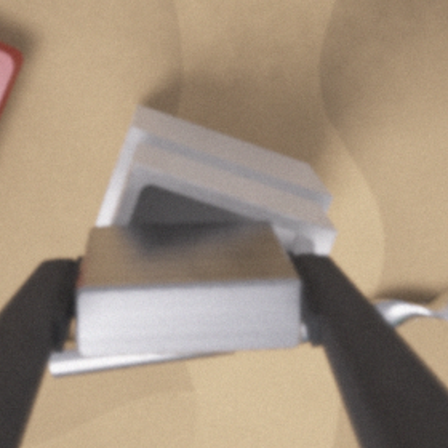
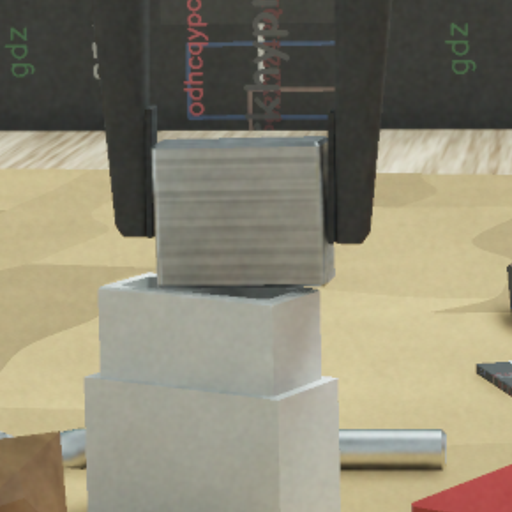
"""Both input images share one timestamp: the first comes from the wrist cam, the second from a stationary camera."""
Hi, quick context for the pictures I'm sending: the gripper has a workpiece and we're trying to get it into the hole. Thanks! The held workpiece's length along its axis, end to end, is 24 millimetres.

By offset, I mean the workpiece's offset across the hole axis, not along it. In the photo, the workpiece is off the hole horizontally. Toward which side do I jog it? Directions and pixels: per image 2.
The left side
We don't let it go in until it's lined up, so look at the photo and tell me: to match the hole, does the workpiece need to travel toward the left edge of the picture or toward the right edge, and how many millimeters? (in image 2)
Toward the left edge, 6 mm
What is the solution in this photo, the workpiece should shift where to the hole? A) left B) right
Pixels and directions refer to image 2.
A
